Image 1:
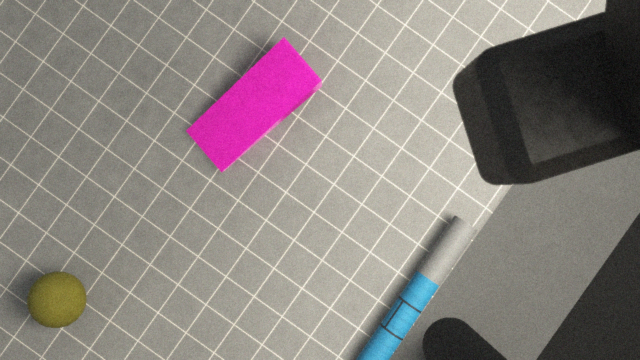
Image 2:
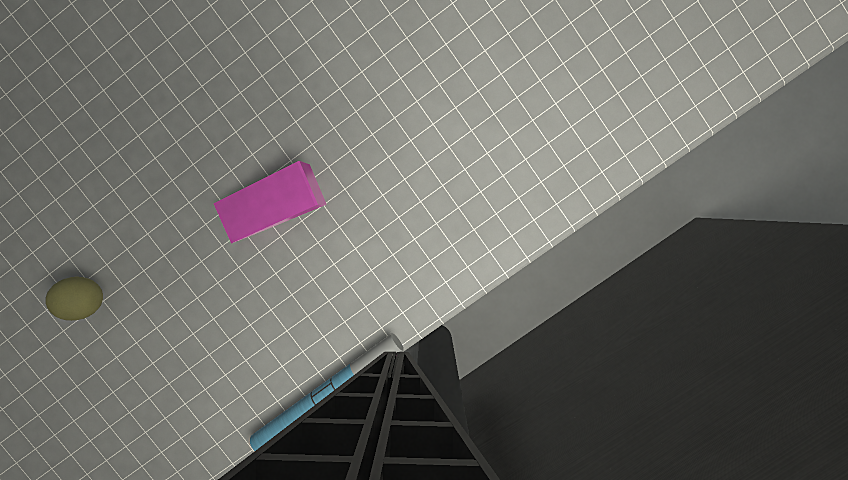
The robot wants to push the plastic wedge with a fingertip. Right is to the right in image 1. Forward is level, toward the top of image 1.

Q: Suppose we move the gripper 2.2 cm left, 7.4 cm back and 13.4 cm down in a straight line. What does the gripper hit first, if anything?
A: Nothing
